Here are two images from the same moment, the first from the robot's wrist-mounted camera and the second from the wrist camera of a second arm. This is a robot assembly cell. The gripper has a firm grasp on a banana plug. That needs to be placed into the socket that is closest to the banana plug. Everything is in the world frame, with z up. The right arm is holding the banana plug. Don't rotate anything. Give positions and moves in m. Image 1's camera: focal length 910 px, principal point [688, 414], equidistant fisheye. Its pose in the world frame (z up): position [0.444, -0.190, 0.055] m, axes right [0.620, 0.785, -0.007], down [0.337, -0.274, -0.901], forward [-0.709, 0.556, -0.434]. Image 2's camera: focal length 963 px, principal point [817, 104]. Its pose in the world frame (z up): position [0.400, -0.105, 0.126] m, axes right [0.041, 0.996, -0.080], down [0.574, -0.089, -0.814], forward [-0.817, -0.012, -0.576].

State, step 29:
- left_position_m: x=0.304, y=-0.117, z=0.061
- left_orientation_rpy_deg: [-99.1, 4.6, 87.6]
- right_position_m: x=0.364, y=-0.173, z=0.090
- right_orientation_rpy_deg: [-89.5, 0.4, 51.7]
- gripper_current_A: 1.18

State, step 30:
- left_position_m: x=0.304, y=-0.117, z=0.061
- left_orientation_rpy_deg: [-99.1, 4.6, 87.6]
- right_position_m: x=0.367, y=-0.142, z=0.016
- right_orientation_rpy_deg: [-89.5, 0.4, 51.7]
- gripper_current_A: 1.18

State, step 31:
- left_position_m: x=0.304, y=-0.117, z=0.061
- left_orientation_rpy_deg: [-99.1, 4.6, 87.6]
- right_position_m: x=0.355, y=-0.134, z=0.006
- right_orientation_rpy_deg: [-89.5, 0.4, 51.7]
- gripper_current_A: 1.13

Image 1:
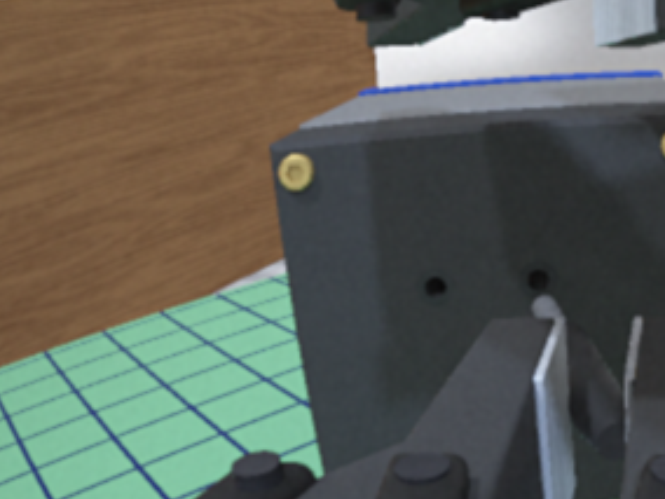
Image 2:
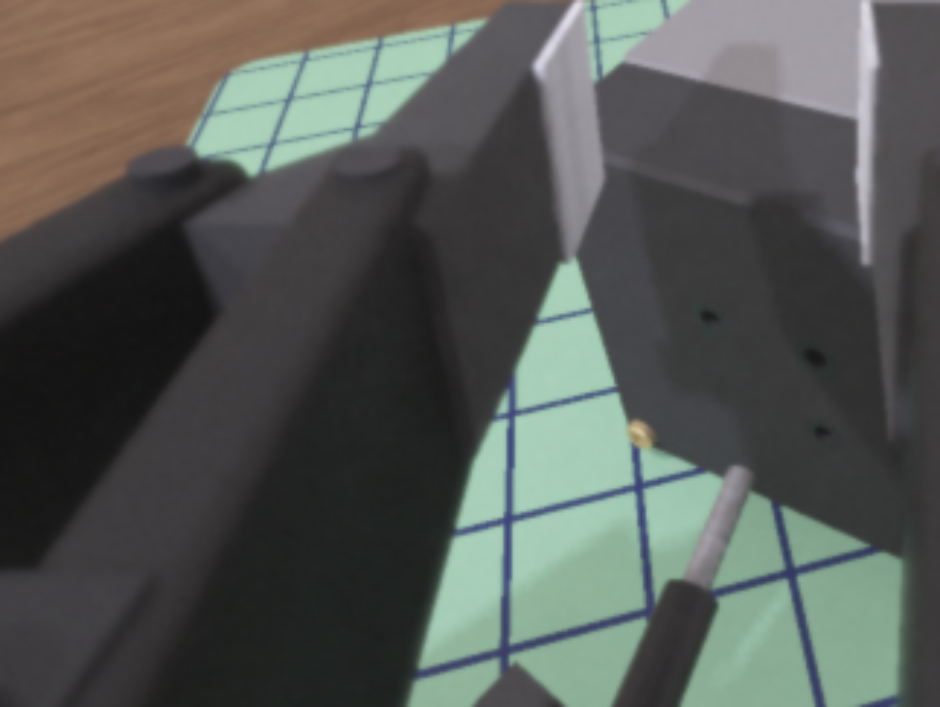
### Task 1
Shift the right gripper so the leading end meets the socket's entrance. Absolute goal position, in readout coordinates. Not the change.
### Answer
x=0.334, y=-0.123, z=0.003

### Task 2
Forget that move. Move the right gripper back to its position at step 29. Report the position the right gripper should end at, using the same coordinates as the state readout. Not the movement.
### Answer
x=0.364, y=-0.173, z=0.090
